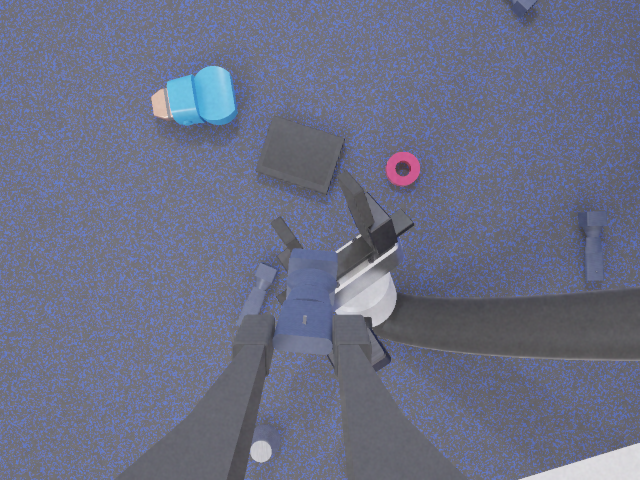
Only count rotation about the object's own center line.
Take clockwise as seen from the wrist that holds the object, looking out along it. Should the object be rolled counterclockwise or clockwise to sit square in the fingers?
counterclockwise

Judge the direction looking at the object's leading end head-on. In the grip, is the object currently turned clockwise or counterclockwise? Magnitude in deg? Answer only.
counterclockwise, 5 degrees
